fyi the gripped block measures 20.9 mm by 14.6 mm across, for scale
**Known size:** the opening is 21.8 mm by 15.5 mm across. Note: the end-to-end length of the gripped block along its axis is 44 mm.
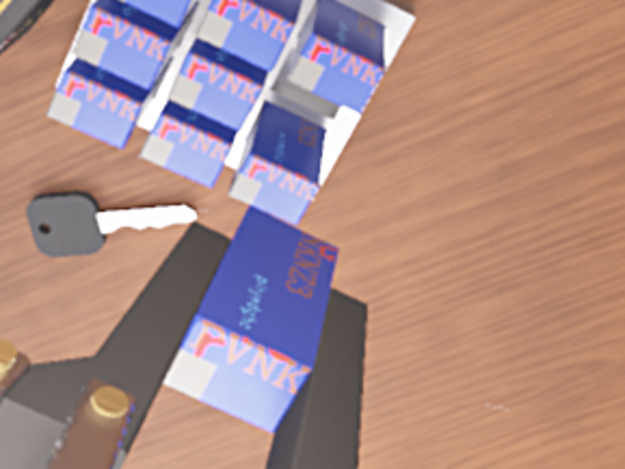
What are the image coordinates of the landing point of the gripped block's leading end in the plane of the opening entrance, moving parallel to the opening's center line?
(309,97)
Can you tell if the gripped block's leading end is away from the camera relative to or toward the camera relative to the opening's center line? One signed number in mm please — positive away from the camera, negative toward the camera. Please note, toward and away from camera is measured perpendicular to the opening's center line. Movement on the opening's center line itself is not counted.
4.3
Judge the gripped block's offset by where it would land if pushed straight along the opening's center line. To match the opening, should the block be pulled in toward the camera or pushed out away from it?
Pulled in
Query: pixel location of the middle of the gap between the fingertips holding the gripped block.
(264,294)
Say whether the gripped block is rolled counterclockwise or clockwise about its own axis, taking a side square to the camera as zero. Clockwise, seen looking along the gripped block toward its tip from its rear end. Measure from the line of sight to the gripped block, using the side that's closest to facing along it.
Clockwise
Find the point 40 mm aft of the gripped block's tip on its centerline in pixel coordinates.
(240,362)
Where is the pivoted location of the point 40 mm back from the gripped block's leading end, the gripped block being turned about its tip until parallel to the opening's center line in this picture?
(255,380)
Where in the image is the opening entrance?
(313,84)
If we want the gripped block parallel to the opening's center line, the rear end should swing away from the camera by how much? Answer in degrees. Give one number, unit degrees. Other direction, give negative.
4
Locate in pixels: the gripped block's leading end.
(280,252)
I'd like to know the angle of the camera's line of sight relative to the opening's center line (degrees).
22°
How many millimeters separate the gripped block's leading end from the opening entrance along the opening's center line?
86.7 mm
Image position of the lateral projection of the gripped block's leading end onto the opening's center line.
(284,235)
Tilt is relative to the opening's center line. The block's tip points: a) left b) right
b
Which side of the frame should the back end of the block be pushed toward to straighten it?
Right
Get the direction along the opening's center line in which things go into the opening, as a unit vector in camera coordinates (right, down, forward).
[-0.04, -0.41, 0.91]
